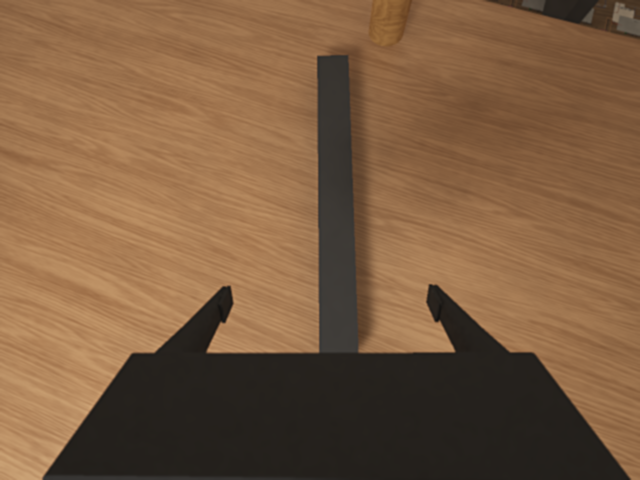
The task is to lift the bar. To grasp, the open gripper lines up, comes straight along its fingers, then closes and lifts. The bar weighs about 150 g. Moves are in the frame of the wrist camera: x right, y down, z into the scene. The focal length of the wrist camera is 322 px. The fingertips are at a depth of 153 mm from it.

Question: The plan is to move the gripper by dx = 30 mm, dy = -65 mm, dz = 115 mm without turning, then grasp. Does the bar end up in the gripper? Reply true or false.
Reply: true

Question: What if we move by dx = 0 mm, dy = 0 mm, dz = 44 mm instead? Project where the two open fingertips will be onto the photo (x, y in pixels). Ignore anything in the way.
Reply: [252, 282] and [403, 281]

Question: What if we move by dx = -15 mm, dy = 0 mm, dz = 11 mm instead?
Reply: [208, 290] and [389, 289]

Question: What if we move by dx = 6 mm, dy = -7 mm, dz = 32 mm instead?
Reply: [259, 272] and [419, 271]
